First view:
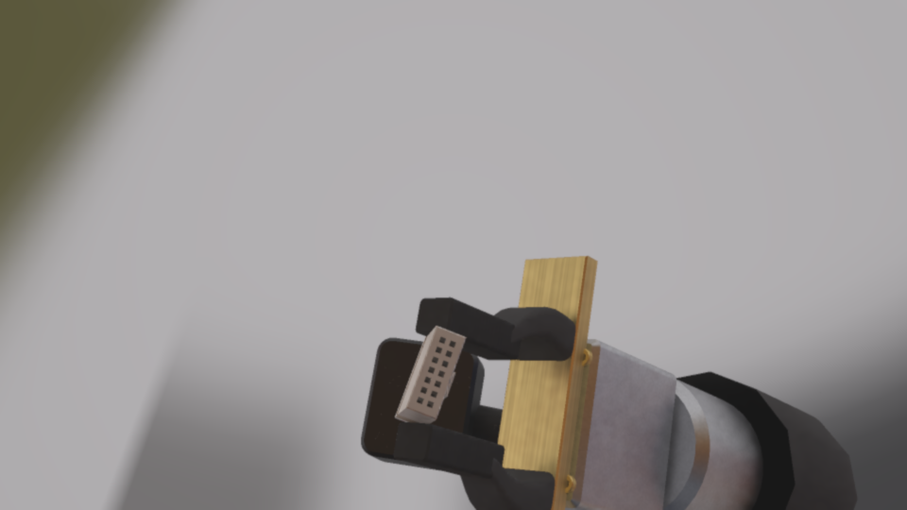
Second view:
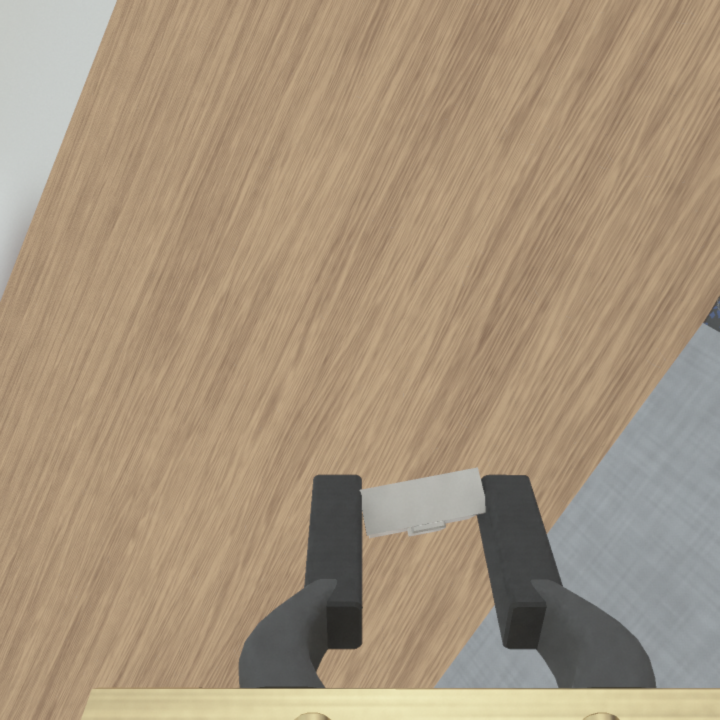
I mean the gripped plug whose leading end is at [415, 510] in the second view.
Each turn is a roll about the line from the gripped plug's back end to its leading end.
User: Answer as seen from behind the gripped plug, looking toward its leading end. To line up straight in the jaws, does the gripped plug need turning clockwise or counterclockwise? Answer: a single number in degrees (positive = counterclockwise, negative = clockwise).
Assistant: -11
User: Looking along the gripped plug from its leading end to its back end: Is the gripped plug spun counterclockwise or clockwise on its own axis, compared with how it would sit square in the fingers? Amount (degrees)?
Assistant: 11° clockwise
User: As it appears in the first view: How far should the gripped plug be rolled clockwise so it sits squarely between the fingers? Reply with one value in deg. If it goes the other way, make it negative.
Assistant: -11
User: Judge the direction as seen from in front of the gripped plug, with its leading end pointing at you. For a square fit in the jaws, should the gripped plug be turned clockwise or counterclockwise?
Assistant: counterclockwise
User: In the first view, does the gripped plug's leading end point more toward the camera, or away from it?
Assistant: toward
